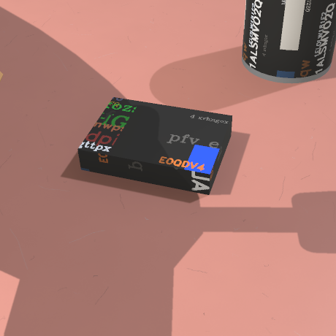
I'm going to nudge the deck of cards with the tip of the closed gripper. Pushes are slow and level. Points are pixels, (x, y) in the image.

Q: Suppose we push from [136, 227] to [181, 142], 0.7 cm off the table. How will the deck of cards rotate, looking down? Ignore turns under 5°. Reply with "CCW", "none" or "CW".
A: CCW
